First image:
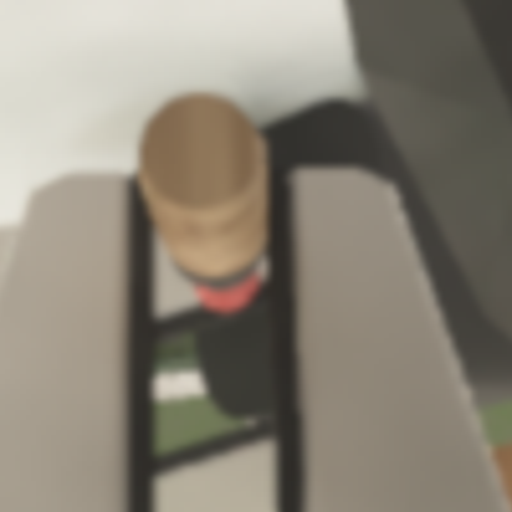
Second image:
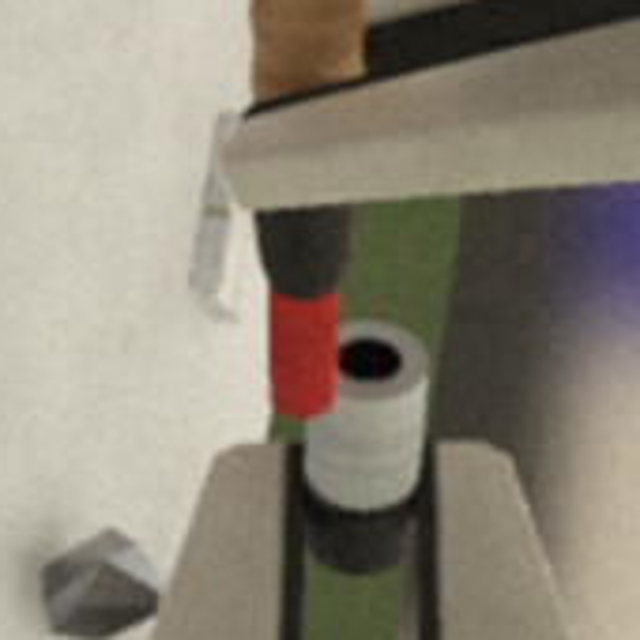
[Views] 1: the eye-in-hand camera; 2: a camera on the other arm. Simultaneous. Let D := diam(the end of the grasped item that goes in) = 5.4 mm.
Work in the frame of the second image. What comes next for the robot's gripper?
Move the grasped item 5 mm right and 8 mm away from the camera. Then slide it straight in.

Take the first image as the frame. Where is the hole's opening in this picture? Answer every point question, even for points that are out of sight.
(332, 315)

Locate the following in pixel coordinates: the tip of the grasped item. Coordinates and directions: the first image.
(225, 277)

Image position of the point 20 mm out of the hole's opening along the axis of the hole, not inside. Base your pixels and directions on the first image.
(336, 279)

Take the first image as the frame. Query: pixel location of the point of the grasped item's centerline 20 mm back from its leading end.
(216, 233)

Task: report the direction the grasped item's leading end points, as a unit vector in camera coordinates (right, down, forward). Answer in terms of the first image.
[0.03, 0.21, 0.98]

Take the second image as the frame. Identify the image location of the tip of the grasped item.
(302, 397)

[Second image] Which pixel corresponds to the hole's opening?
(368, 359)

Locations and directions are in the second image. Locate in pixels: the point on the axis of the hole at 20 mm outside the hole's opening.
(379, 166)

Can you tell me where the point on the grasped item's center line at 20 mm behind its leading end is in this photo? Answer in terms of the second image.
(304, 194)

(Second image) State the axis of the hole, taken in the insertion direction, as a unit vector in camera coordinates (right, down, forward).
[-0.04, 0.73, 0.68]

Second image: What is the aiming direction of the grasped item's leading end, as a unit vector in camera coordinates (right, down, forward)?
[-0.03, 0.73, 0.68]

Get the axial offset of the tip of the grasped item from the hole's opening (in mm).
2

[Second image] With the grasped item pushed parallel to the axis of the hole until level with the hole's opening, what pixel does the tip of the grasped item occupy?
(301, 418)

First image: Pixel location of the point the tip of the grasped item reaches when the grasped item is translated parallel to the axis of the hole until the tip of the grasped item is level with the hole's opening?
(226, 281)

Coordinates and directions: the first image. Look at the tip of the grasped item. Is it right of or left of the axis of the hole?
Left

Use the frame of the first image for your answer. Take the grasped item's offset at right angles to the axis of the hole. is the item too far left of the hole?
yes
